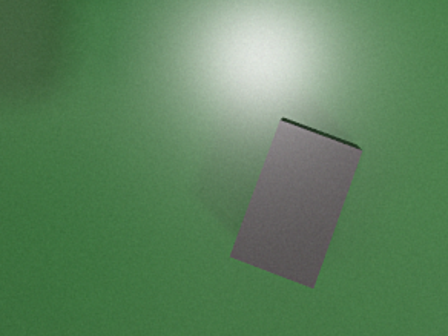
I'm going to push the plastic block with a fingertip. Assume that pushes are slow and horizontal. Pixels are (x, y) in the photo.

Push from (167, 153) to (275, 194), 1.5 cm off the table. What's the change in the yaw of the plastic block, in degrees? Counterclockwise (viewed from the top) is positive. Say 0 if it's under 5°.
0
